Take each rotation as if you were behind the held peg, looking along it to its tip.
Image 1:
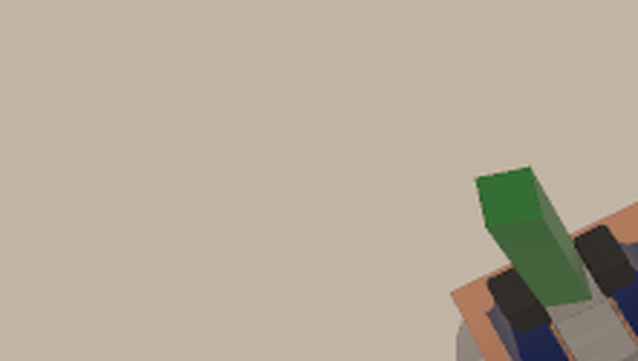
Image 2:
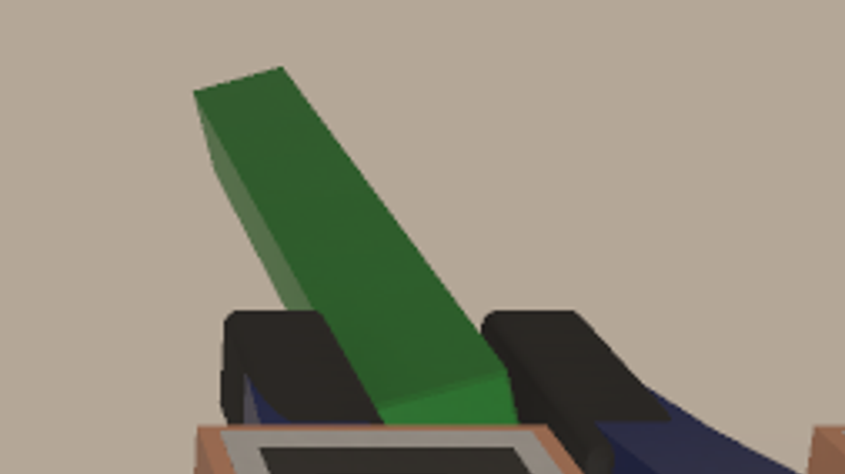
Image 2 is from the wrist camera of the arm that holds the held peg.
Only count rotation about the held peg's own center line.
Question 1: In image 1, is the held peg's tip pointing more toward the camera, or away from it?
Toward

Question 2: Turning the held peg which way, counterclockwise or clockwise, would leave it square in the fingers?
Clockwise

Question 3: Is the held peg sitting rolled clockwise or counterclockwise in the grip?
Counterclockwise

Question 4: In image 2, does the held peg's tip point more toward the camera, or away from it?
Away
